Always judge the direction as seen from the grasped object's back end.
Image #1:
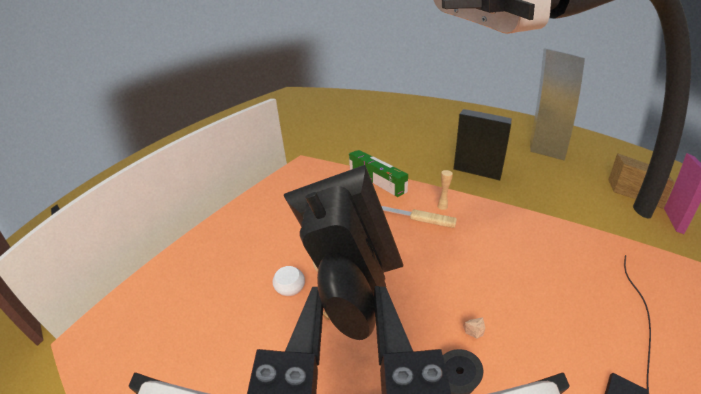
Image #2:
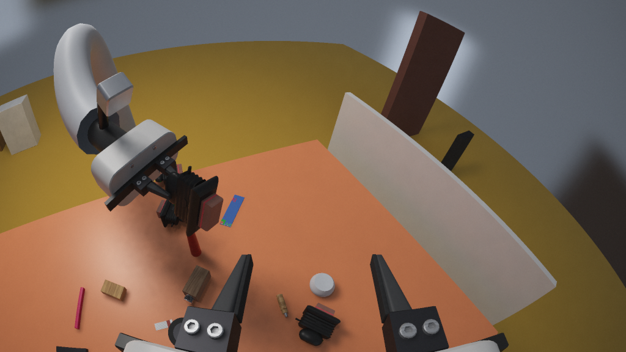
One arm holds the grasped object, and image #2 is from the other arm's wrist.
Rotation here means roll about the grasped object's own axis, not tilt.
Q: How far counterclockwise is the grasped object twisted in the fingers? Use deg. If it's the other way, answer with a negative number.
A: 21
